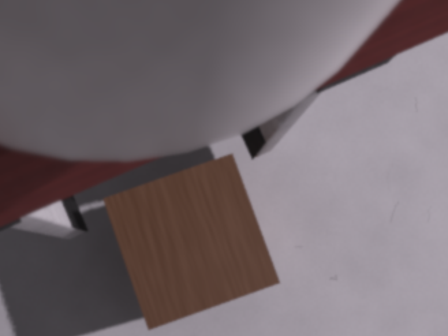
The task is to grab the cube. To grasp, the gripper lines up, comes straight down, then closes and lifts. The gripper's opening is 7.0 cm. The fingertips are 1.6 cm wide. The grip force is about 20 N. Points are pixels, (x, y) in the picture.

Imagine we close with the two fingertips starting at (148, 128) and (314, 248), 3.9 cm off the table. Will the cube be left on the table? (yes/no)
yes
